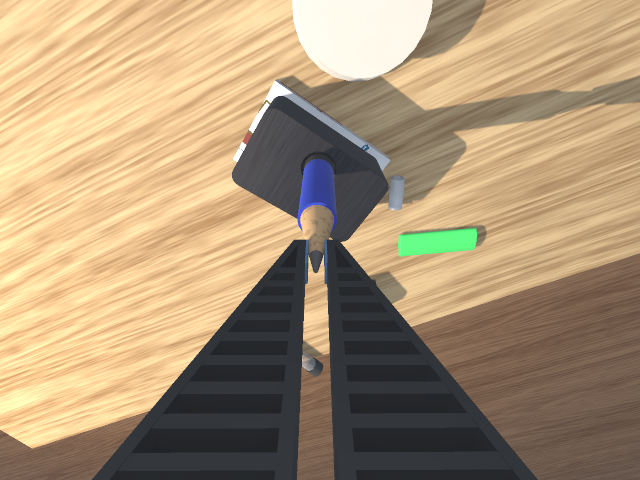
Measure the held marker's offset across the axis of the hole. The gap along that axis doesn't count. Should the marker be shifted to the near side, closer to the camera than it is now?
No
